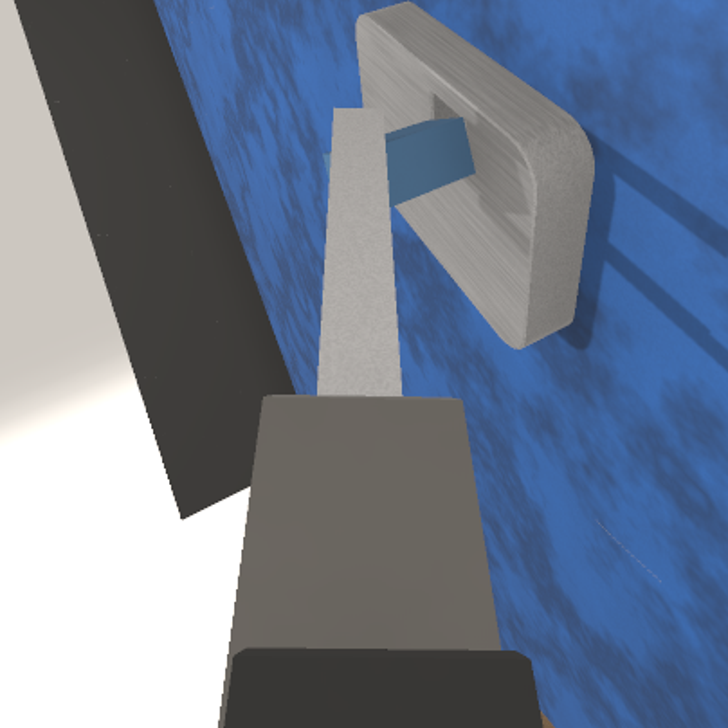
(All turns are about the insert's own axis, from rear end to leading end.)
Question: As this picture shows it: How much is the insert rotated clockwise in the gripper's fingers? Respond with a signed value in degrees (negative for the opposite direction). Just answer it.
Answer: -30

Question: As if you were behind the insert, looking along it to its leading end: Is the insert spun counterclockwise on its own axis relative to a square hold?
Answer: Yes
